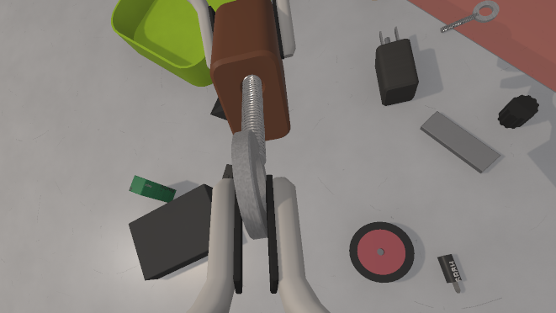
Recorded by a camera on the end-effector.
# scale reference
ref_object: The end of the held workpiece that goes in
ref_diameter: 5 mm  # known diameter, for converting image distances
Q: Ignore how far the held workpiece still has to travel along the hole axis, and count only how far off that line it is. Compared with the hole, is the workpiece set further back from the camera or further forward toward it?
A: Further forward

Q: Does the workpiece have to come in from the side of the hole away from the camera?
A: No

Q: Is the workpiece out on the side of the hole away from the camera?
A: No

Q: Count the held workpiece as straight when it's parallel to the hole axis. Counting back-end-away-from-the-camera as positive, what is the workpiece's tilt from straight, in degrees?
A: -8 degrees

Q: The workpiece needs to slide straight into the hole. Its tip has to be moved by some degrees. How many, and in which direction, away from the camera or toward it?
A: 8 degrees, toward the camera.

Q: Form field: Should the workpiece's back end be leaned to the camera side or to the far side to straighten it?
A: The back end should be leaned 8° to the far side.
